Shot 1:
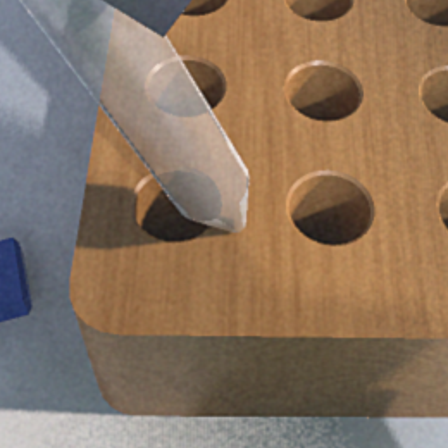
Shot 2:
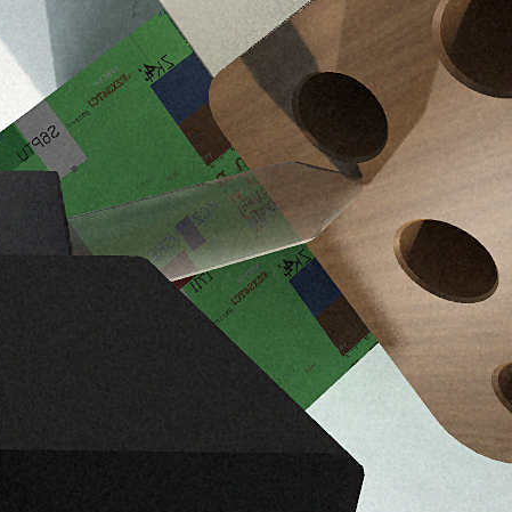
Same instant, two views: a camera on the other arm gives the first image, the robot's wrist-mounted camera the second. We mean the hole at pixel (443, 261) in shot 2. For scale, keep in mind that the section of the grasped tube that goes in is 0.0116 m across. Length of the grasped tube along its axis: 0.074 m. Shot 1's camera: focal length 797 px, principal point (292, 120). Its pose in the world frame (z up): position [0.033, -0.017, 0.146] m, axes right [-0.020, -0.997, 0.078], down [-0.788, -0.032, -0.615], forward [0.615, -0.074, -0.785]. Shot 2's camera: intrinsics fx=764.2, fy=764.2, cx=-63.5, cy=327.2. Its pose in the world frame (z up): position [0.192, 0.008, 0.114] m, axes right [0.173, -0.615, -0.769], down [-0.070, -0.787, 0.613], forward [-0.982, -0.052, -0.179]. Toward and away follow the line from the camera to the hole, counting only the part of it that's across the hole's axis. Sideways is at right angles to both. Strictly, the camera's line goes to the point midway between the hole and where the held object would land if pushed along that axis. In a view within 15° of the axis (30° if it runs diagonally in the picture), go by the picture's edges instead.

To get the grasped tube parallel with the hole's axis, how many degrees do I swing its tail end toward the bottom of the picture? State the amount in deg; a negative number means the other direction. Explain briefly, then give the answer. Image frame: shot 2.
Tip at (355, 185)
30 mm back along its center line: (173, 235)
If it were straight, that would be at (206, 314)
The difference has a component of 76.6 px toward the top of the picture
At about 7.53 px/mm, that's 76.6 / 7.53 = 10.2 mm
Its tail end leans asin(10.2 / 30) = 20° that way, so its tip points toward the bottom of the picture
=> 20

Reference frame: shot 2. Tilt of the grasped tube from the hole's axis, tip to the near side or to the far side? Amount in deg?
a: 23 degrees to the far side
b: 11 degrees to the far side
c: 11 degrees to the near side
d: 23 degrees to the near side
b
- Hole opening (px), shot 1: (330, 207)
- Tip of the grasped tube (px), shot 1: (237, 224)
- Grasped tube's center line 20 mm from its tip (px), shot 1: (185, 148)
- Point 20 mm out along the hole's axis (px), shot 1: (346, 132)
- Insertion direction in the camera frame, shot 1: [-0.08, 0.61, 0.78]
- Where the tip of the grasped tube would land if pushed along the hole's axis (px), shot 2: (358, 182)
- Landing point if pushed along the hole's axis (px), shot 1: (237, 227)
